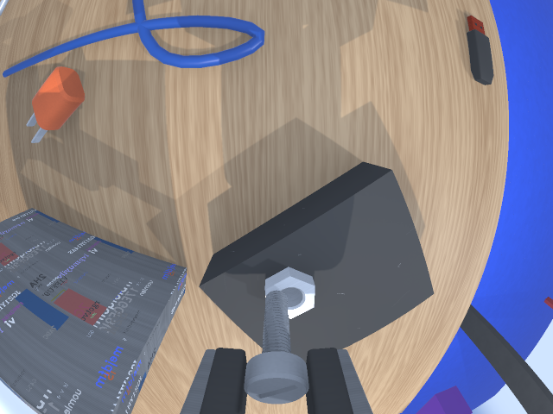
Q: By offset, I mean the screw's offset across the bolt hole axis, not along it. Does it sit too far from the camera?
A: No.

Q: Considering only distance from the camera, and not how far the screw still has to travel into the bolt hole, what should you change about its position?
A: Move it farther from the camera

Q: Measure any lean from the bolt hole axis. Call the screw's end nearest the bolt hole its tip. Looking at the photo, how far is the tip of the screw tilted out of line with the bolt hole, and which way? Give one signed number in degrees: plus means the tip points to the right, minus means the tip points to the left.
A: 1.7°

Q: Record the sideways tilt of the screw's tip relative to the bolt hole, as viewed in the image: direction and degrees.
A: Right, 1.7°

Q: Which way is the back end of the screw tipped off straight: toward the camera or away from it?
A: The back end is tipped toward the camera.

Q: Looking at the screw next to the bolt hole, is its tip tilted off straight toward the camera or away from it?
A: Its tip is tilted off away from the camera.

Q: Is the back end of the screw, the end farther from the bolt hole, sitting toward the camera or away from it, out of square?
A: Toward the camera

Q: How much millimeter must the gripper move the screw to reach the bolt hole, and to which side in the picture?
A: 5.0 mm to the right

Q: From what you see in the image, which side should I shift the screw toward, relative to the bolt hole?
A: The right
